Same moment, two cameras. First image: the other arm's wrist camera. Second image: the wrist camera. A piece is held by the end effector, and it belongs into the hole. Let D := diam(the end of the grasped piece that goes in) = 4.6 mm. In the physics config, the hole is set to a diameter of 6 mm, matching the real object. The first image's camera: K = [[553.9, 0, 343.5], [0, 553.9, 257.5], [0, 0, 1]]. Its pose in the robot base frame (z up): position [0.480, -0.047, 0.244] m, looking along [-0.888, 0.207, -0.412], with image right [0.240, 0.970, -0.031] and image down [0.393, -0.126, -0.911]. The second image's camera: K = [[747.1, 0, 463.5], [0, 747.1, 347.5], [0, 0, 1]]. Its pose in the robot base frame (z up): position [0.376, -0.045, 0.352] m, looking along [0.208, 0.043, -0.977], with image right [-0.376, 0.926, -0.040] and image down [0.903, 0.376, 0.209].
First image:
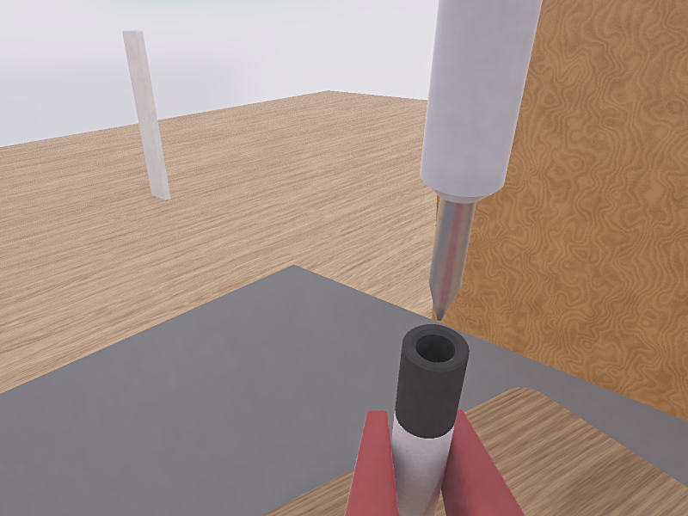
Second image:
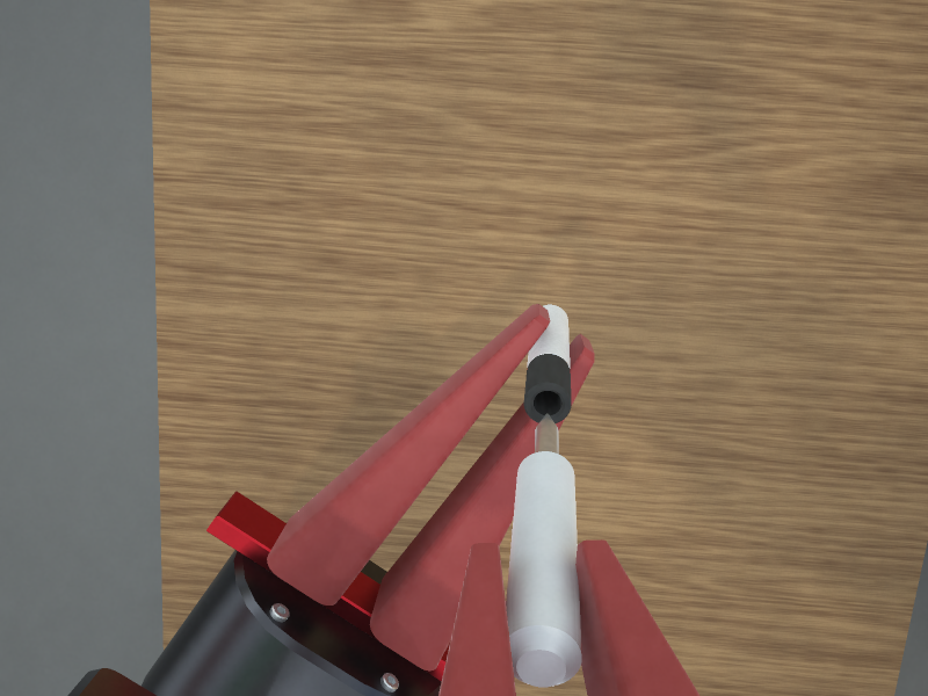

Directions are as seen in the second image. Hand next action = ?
It's lined up and straight, so guide it straight in.

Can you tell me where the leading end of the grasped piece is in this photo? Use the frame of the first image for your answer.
(439, 319)

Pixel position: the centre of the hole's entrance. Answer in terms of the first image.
(435, 345)

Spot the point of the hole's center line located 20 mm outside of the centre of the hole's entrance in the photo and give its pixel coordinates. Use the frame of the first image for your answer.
(453, 234)

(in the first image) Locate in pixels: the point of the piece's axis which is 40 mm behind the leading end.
(484, 33)

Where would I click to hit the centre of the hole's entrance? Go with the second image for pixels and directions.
(547, 404)

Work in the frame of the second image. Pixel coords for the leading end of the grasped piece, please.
(547, 415)

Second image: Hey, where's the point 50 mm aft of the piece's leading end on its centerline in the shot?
(543, 574)

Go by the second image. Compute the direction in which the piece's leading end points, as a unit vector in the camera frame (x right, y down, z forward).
[0.11, -0.39, 0.92]

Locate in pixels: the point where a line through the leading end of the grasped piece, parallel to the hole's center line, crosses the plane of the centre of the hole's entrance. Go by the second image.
(547, 404)

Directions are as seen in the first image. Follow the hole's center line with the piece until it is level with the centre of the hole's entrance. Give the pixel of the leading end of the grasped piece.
(435, 344)
